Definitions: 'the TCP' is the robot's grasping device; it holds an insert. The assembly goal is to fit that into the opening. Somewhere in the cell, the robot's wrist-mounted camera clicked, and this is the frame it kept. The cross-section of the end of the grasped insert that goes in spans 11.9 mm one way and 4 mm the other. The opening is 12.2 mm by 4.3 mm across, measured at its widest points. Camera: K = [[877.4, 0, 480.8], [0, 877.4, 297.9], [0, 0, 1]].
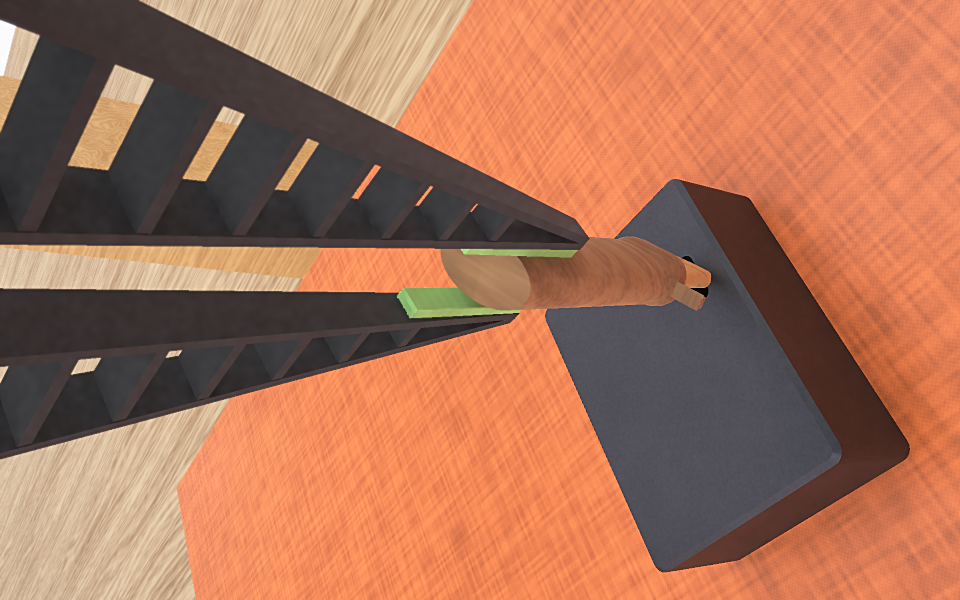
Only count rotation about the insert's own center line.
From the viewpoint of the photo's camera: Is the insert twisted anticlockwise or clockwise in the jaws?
Anticlockwise
